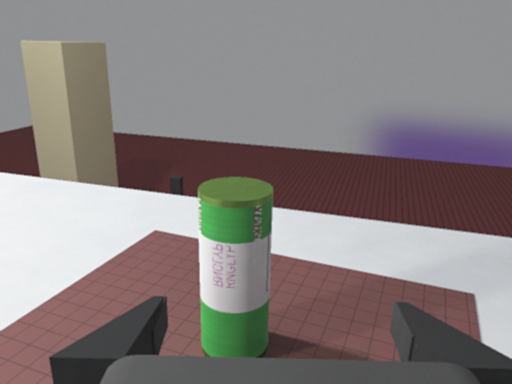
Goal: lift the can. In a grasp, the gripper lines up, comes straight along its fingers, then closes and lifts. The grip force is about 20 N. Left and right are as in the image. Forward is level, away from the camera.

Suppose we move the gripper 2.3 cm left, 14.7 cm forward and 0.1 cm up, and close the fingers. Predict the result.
It's held firmly, and lifts cleanly.

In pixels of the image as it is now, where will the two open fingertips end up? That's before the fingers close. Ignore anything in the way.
[174, 190] and [300, 193]

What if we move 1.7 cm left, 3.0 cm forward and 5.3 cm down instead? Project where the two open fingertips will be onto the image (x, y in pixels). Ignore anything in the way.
[149, 364] and [327, 369]

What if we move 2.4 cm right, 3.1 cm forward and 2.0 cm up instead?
[229, 235] and [429, 240]

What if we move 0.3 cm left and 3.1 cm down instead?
[163, 371] and [375, 376]
